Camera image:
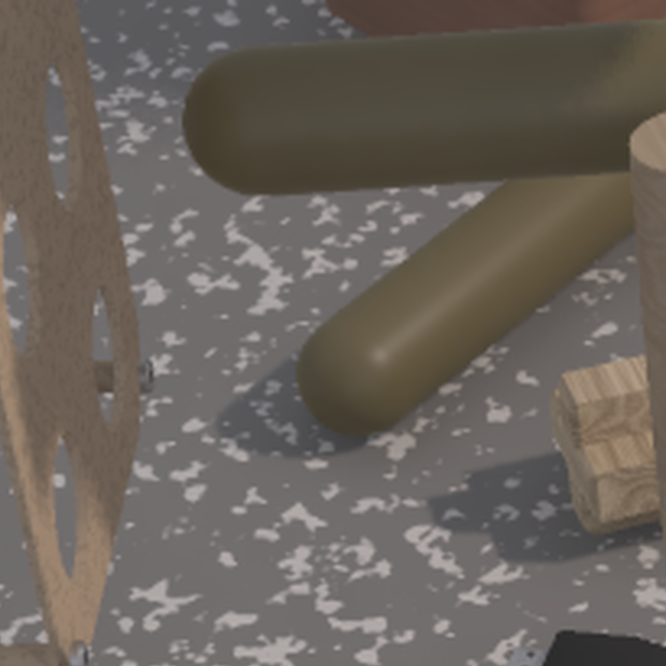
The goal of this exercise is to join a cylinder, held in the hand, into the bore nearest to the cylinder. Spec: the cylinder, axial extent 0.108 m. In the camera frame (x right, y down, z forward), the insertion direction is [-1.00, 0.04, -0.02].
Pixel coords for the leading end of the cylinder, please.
(184, 126)
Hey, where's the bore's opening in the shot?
(63, 134)
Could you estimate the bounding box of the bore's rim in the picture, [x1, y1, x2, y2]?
[45, 57, 80, 210]
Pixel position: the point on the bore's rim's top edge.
(57, 57)
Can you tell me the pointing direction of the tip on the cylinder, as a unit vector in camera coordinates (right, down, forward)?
[-1.00, 0.08, -0.06]
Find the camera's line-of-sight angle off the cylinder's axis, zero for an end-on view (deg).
82°
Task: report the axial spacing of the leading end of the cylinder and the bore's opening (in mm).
17.0 mm
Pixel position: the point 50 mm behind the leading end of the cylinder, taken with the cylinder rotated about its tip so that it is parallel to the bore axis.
(536, 112)
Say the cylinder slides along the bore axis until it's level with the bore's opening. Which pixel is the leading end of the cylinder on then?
(64, 131)
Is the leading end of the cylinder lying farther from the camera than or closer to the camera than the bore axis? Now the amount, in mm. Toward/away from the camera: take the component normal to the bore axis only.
Farther, 1.0 mm
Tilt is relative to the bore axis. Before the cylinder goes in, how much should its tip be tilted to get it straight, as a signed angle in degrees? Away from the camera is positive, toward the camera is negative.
+2°
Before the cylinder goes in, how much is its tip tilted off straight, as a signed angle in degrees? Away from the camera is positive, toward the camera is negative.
-2°
